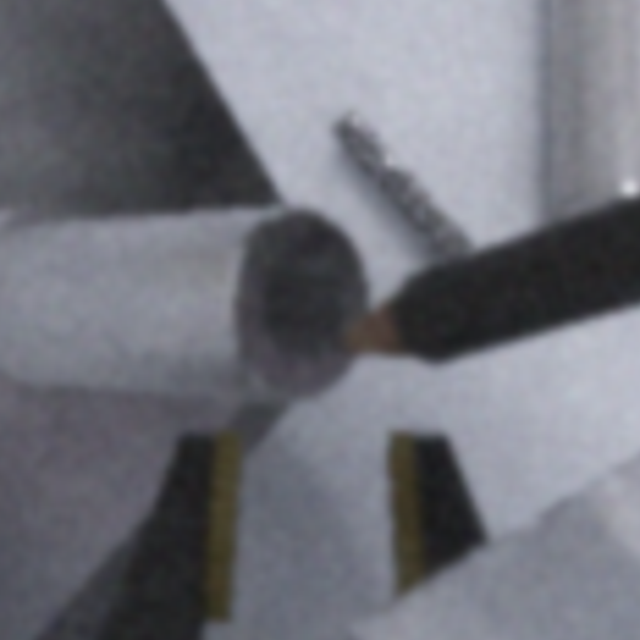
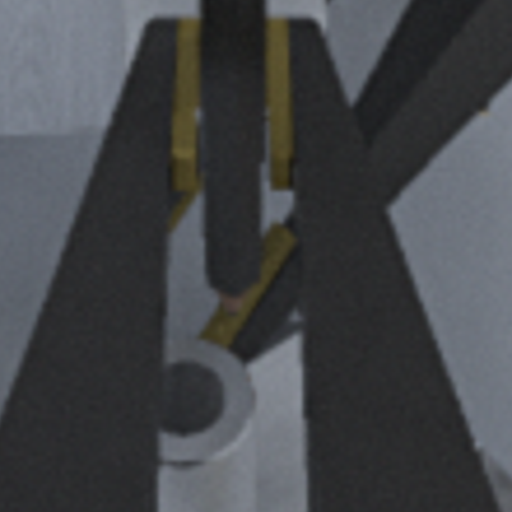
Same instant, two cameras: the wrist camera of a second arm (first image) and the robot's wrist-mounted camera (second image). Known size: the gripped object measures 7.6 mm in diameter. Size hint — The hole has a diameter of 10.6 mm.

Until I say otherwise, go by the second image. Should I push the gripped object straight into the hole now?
No. Swing the gripped object's back end 13 deg to the far side, pivoting on its leading end. Move the gripped object 6 mm left and 3 mm to the near side. Then guide it straight in.
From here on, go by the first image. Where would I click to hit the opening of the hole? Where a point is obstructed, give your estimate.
(304, 303)
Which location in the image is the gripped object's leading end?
(334, 348)
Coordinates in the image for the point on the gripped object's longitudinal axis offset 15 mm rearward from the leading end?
(458, 308)
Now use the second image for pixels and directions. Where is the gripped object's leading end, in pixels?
(232, 314)
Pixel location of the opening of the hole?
(184, 397)
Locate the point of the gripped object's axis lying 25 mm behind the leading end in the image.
(232, 201)
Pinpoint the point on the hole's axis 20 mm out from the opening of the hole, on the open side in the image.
(182, 280)
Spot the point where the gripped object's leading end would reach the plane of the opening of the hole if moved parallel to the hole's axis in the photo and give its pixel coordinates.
(232, 373)
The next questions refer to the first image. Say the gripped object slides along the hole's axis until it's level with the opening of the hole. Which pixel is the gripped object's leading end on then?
(256, 345)
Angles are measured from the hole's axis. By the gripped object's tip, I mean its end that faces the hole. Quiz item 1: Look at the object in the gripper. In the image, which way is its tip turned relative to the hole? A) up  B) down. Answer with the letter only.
B
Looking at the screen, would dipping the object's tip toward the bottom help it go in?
No
